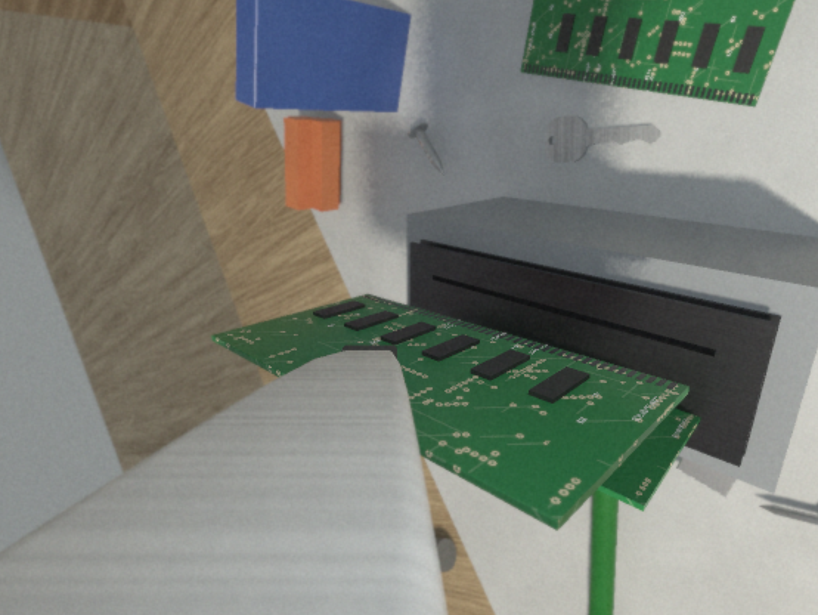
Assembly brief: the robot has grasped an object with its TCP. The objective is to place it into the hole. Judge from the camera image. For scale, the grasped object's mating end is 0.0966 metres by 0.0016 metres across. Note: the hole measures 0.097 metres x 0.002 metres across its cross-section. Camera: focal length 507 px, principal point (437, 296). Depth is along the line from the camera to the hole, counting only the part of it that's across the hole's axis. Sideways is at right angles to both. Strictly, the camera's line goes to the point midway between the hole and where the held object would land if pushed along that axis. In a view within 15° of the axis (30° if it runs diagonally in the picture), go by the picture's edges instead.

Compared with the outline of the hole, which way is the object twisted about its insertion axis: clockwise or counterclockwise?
It's twisted counterclockwise.
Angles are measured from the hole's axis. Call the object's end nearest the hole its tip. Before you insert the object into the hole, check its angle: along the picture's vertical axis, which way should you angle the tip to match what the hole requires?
Up
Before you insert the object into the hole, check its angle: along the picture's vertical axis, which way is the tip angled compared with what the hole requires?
Down
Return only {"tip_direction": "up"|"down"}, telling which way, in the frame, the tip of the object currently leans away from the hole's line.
{"tip_direction": "down"}
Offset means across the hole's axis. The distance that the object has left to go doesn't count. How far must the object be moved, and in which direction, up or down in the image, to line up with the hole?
2.0 mm down
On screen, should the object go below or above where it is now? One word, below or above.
below
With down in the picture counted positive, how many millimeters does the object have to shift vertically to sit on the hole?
2.0 mm
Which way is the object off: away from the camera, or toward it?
toward
